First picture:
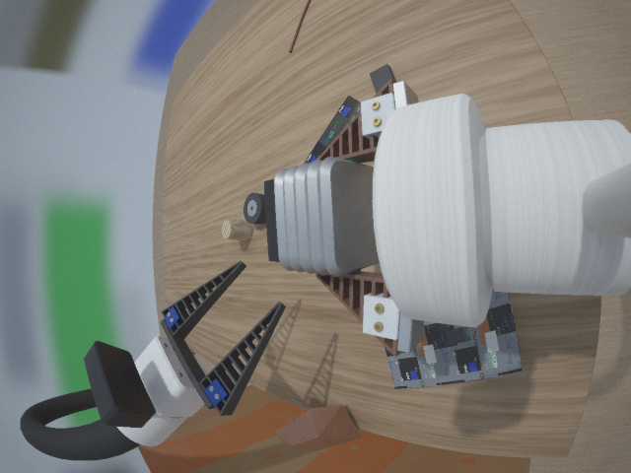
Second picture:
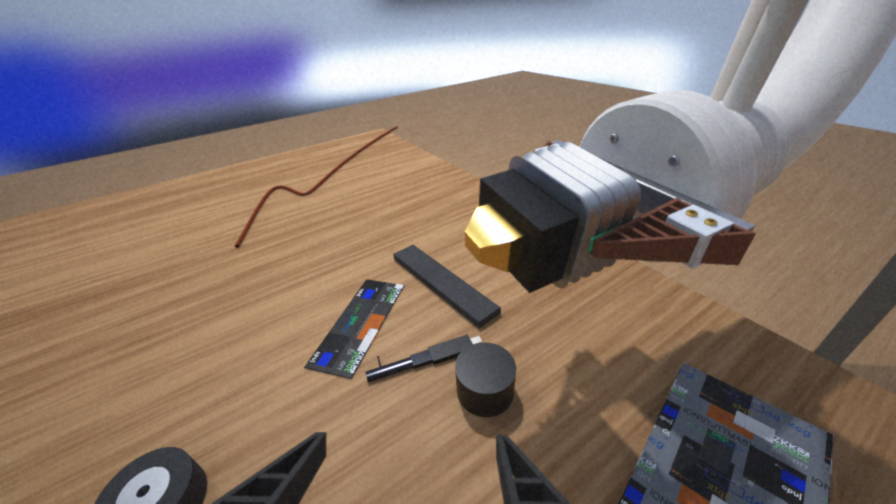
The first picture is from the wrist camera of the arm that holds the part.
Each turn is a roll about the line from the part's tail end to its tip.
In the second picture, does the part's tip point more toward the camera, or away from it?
toward
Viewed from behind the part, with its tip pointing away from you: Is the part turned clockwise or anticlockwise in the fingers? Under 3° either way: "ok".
anticlockwise
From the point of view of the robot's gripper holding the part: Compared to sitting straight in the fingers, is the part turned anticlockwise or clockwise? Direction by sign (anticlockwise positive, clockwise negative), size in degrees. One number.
+4.9
